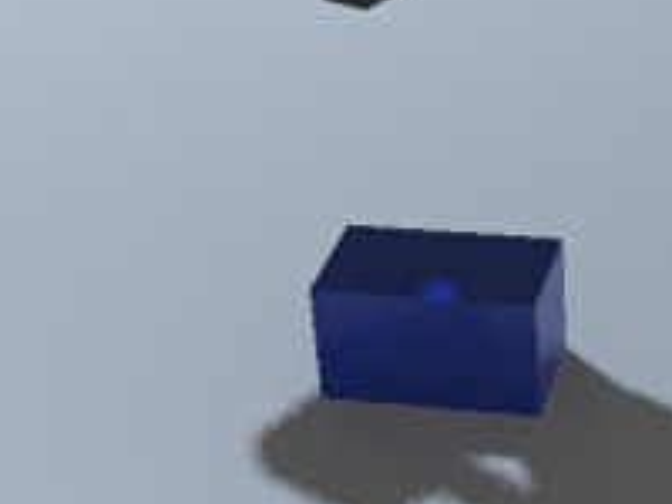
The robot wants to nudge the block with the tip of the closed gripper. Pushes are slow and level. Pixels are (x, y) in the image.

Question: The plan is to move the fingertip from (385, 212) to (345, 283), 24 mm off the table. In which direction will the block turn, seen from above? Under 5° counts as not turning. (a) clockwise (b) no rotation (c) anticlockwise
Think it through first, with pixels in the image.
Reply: In the image, it goes mostly down.
The center of mass is at (441, 318). Projected to the push's height, it's at (439, 294).
The push's line passes left of the center of mass.
Pushing down, left of the center of mass, turns it counterclockwise.
Answer: c
